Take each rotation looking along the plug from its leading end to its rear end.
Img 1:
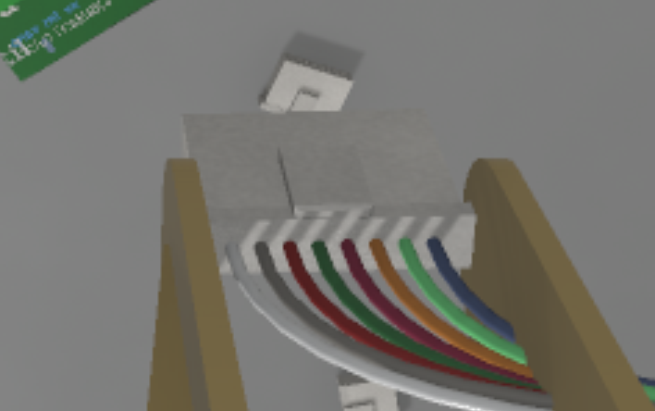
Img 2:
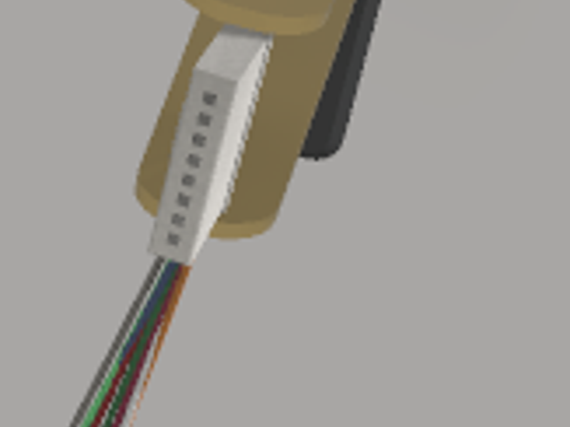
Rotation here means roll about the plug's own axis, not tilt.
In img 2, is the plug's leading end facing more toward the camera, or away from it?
Toward
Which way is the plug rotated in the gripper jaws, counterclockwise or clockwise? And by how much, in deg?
1° clockwise
